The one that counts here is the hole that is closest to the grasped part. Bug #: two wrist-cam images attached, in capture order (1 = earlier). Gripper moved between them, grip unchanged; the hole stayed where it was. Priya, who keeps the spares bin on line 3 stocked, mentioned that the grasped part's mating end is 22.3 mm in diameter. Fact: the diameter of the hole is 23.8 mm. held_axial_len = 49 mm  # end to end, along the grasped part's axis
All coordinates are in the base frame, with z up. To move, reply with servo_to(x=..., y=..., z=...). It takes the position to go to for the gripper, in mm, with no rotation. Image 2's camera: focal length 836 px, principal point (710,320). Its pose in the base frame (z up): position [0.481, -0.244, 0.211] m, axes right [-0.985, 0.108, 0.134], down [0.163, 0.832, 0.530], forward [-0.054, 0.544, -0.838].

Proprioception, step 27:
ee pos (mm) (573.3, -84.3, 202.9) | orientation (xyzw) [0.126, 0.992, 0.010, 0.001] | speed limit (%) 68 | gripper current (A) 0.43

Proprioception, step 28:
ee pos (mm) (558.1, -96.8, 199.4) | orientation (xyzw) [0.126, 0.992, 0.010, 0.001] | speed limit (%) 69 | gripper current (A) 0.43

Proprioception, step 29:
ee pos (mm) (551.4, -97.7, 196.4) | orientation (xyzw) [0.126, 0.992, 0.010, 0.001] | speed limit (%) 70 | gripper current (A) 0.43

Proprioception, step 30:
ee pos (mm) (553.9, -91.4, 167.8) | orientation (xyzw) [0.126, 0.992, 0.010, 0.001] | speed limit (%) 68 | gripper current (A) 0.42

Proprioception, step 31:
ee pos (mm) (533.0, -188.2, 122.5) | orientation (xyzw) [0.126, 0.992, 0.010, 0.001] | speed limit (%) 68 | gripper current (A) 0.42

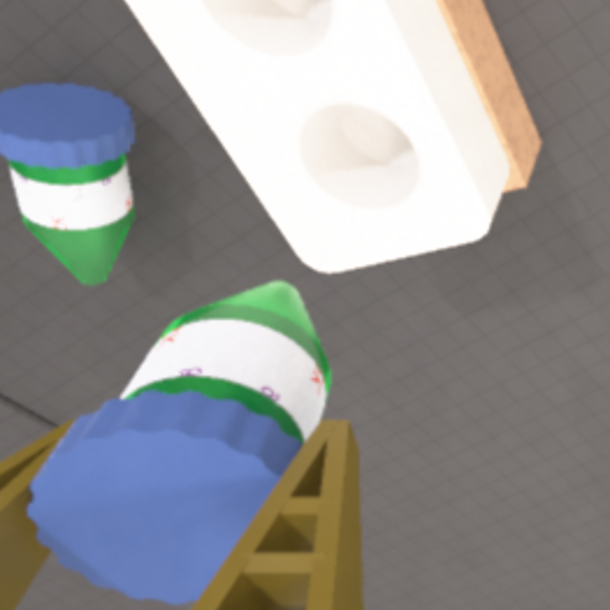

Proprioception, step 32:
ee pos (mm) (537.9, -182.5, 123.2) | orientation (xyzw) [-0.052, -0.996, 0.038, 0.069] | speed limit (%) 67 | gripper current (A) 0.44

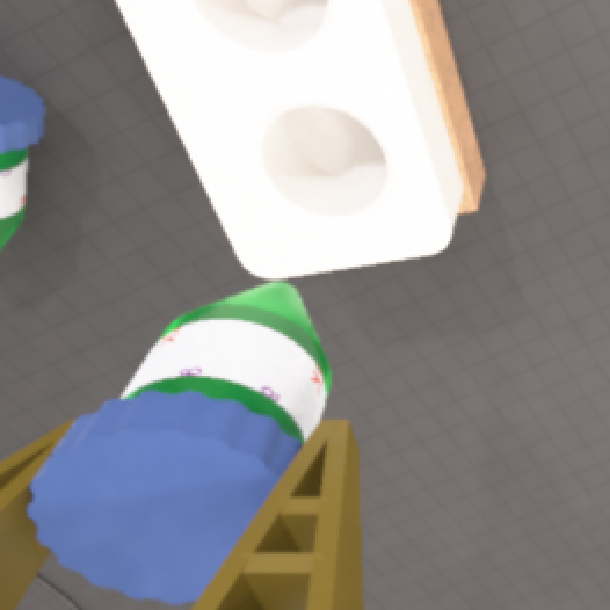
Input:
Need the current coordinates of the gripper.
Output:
(537.9, -182.5, 123.2)
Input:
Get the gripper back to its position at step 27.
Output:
servo_to(x=573.3, y=-84.3, z=202.9)
